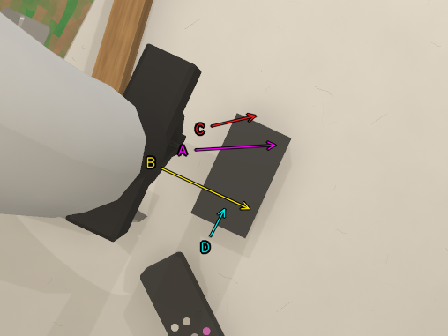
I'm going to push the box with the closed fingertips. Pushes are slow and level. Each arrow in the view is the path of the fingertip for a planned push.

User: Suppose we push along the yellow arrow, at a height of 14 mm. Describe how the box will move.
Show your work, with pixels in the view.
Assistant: The push goes from (161, 168) to (248, 208).
In the view, it goes mostly right.
The center of mass is at (242, 173).
The push's line passes below the center of mass.
Pushing right, below the center of mass, turns it counterclockwise.
Answer: It slides, and turns counterclockwise by about 50° (seen from above).
